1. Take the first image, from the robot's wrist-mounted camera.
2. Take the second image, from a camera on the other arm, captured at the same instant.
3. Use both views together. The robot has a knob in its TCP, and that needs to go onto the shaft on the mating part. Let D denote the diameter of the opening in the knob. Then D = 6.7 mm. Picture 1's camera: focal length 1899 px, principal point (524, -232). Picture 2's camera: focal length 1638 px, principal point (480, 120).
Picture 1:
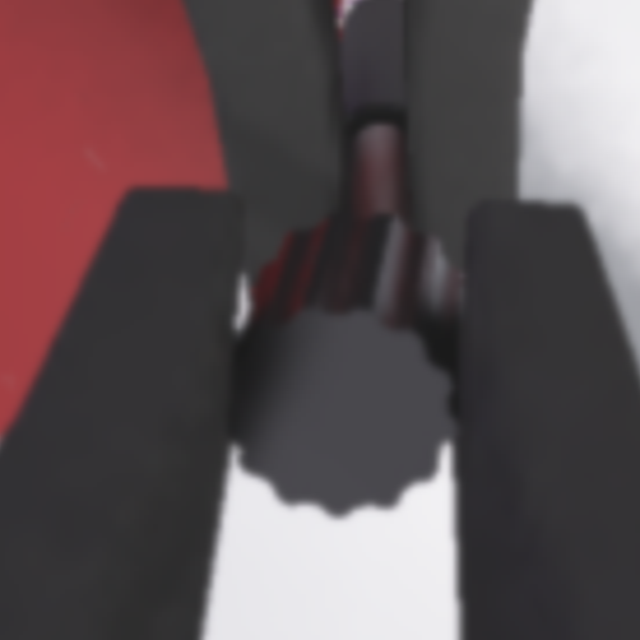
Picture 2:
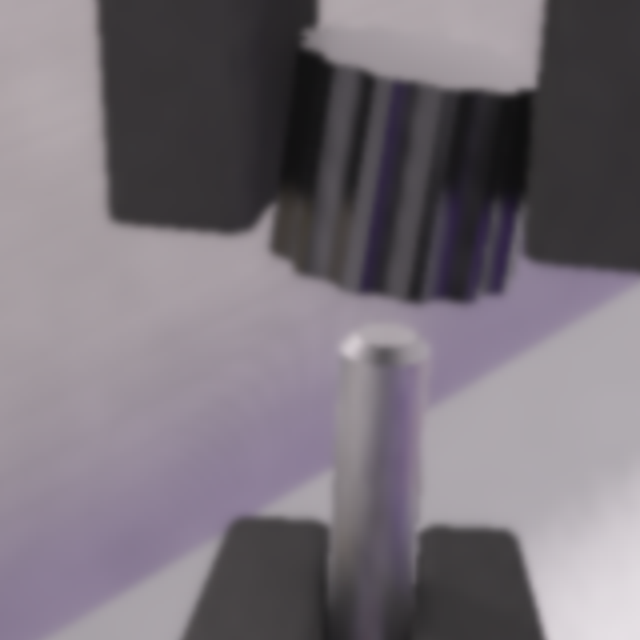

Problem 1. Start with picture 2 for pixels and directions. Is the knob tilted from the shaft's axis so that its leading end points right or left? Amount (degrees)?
6 deg left
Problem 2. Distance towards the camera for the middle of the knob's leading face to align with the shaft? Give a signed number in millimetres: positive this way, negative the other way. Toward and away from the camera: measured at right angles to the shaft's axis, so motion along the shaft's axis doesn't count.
-10.9
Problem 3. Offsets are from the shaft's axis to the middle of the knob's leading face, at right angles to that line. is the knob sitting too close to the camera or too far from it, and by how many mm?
too close to the camera, 10.9 mm
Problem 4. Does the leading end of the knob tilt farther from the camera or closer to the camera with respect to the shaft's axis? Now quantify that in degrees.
1 deg closer
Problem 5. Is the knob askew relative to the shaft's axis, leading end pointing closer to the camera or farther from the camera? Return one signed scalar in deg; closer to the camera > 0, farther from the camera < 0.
1
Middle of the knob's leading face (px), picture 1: (362, 308)
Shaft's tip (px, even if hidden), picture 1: (374, 372)
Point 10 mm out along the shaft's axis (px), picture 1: (372, 447)
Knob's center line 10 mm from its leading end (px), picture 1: (343, 387)
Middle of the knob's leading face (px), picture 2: (391, 258)
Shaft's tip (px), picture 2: (386, 334)
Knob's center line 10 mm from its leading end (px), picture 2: (417, 106)
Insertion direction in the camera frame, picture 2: [-0.07, 0.97, 0.25]
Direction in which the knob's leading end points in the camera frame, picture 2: [-0.17, 0.96, 0.23]
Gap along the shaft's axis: 9.5 mm
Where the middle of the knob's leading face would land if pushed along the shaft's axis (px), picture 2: (383, 398)
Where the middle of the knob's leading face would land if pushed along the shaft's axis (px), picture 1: (365, 245)
